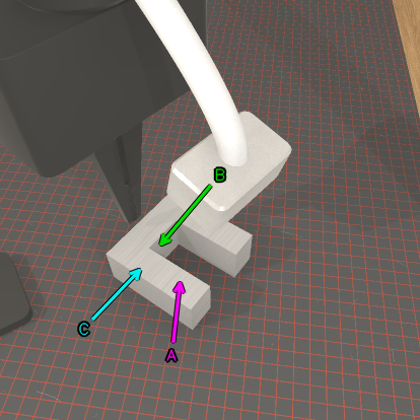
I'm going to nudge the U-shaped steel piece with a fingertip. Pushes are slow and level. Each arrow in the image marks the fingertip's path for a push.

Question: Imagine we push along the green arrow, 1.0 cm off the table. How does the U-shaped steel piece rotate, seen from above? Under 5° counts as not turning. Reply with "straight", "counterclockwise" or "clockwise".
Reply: counterclockwise
